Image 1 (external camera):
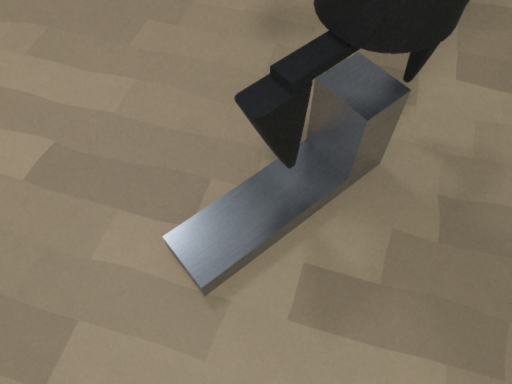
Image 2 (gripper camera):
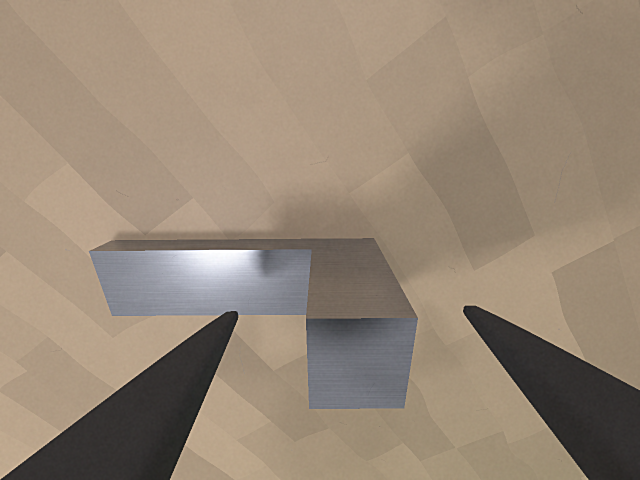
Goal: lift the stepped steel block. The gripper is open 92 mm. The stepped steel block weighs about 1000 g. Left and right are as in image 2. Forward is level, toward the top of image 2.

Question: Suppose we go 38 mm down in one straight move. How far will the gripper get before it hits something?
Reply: About 23 mm
